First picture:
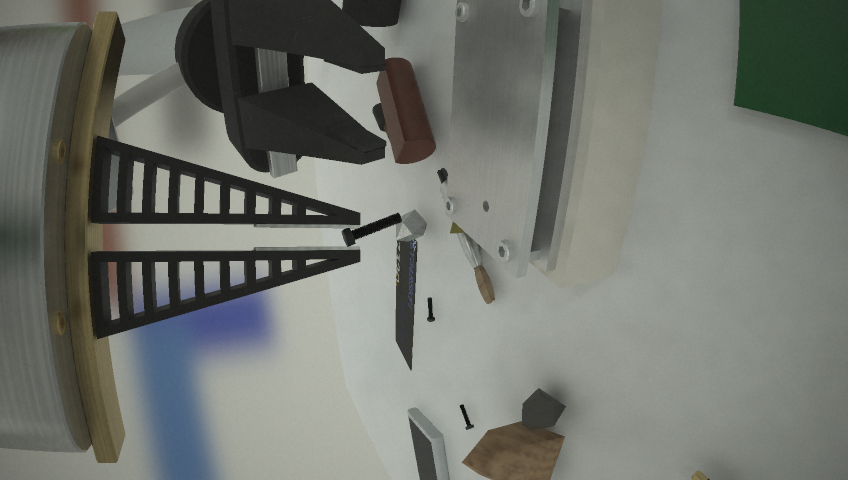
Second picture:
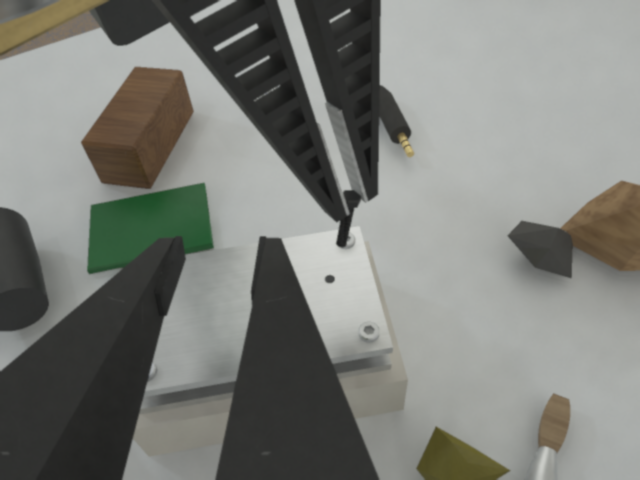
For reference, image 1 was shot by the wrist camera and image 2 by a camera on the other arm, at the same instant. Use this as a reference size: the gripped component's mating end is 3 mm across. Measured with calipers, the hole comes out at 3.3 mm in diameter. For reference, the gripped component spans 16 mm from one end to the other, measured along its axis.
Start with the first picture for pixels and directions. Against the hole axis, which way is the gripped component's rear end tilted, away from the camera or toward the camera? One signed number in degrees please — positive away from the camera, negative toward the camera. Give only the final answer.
-1
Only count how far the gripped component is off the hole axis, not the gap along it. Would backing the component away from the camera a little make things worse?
Yes
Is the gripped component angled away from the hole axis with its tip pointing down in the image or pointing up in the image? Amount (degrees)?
13 degrees up
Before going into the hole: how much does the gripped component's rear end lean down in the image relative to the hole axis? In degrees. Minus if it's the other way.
+13
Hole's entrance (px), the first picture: [485, 206]
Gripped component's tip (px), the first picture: [399, 217]
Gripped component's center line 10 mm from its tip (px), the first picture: [366, 230]
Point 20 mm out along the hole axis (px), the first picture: [419, 214]
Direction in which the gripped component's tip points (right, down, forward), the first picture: [0.87, -0.36, 0.34]
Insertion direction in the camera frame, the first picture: [0.93, -0.13, 0.35]
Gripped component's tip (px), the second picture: [341, 244]
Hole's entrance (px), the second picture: [329, 279]
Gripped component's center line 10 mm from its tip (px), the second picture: [347, 215]
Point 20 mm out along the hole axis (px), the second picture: [326, 236]
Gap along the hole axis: 23.5 mm
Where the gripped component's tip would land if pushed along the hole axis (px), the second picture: [343, 294]
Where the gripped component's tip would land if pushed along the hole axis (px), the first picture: [474, 208]
